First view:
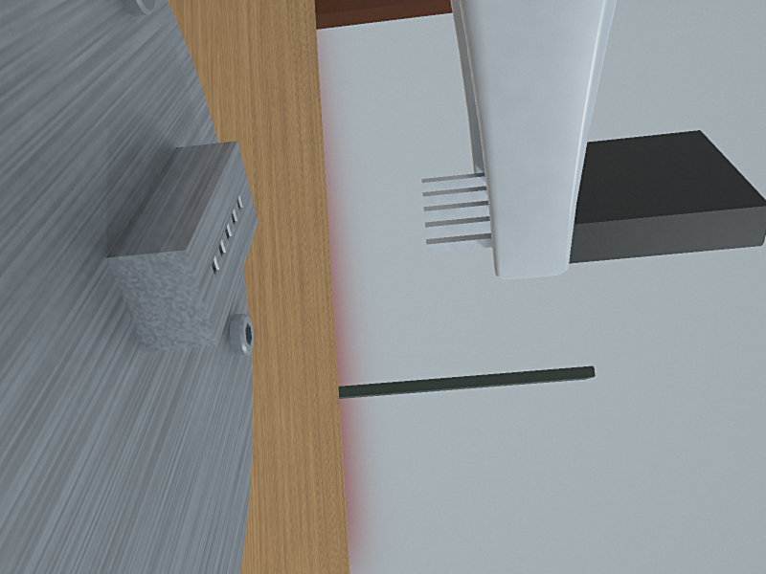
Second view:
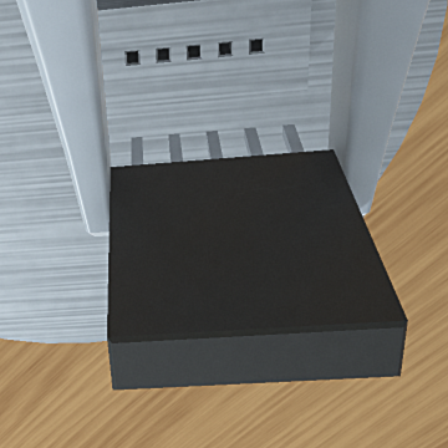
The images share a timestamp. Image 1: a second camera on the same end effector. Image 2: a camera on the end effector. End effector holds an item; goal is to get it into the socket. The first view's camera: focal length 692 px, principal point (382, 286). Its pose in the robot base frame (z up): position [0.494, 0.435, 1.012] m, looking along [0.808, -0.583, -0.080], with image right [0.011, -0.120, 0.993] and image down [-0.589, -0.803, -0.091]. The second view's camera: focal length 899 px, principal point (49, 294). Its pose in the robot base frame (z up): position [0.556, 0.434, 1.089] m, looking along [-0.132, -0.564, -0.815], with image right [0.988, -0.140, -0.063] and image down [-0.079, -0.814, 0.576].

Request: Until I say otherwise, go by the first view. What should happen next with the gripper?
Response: It's lined up and straight, so slide it straight in.
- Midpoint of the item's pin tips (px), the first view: (424, 213)
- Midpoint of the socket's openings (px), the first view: (228, 233)
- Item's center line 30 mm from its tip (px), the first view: (702, 185)
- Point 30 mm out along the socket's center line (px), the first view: (494, 207)
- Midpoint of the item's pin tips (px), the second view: (211, 136)
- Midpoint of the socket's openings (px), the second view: (194, 52)
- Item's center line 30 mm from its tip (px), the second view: (249, 331)
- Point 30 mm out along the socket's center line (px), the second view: (217, 175)
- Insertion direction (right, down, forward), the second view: [0.06, -0.58, 0.82]
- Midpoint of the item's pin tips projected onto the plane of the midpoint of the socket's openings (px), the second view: (195, 51)
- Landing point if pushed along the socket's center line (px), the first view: (228, 232)

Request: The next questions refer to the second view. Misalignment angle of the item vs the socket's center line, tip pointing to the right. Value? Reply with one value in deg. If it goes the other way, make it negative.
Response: 0
